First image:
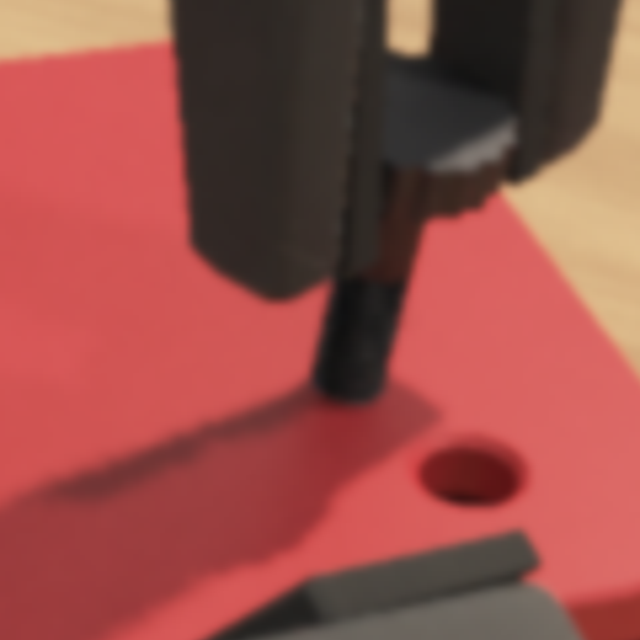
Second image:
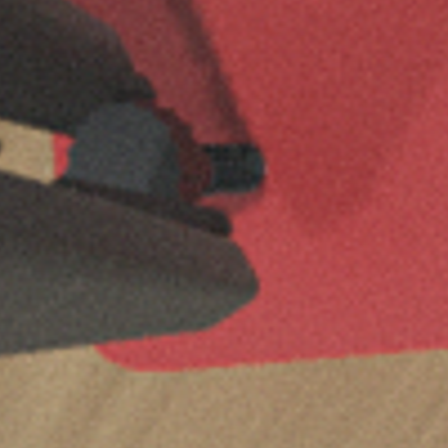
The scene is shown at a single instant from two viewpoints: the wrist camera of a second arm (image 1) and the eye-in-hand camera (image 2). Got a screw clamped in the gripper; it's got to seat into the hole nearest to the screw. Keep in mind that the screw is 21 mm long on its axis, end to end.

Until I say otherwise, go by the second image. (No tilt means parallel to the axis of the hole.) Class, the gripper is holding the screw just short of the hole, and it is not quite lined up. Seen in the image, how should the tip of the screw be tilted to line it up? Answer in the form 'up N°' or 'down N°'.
down 5°

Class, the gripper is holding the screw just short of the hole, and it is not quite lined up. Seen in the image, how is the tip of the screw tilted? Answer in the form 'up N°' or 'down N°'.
up 5°

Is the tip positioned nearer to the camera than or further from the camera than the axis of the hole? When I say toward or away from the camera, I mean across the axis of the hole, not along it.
Nearer

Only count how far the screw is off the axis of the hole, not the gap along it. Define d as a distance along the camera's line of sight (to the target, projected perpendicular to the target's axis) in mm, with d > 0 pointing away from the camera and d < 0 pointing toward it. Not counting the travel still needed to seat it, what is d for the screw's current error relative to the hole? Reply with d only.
-8.0

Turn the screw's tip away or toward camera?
away

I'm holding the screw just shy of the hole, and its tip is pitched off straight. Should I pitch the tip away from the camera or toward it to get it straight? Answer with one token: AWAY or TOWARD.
AWAY
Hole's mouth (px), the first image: (468, 469)
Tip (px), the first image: (346, 381)
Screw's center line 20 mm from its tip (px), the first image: (409, 121)
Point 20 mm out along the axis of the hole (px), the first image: (506, 186)
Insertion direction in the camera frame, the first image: [0.00, 0.84, 0.55]
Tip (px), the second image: (244, 168)
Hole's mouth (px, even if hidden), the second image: (163, 225)
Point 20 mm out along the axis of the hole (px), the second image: (58, 216)
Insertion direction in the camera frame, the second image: [0.52, 0.01, 0.86]
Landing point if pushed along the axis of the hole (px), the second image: (246, 168)
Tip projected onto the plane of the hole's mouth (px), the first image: (346, 387)

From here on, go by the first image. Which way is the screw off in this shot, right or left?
It's off to the left.

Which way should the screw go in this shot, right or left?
It should go right.
